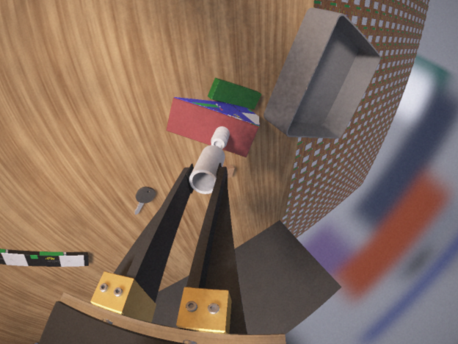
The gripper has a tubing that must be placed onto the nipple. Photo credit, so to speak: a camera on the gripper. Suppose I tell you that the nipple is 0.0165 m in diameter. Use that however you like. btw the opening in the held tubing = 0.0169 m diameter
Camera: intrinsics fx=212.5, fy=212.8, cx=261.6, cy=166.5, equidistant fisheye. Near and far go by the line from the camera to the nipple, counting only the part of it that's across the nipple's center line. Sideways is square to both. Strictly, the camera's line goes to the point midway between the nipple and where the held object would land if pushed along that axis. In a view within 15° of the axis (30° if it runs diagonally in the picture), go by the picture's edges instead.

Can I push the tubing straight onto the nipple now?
Yes. It's lined up and straight, so guide it straight on.
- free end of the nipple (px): (217, 144)
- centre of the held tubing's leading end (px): (213, 155)
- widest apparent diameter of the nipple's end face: 13 px
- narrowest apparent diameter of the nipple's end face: 12 px
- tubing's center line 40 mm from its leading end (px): (203, 181)
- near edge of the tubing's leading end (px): (217, 145)
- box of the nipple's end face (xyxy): [211, 138, 224, 150]
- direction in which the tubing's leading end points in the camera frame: [-0.02, -0.51, 0.86]
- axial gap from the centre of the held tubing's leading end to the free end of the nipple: 23.9 mm
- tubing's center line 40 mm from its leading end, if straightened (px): (203, 181)
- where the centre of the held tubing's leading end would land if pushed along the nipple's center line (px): (217, 144)
